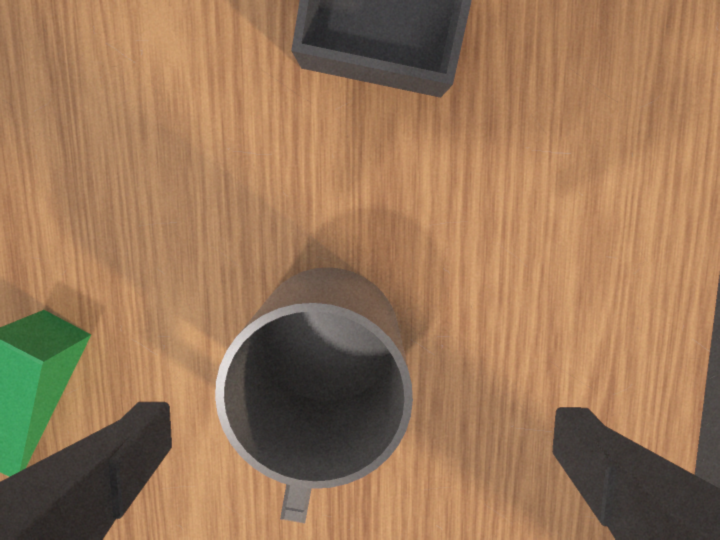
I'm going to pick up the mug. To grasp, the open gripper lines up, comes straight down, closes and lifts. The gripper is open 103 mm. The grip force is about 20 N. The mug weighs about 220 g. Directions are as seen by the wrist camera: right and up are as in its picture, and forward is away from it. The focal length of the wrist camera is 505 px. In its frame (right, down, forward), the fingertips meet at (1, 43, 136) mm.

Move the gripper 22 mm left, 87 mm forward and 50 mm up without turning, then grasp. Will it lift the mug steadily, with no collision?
No

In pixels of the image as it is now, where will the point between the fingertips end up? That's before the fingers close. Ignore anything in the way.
(310, 254)
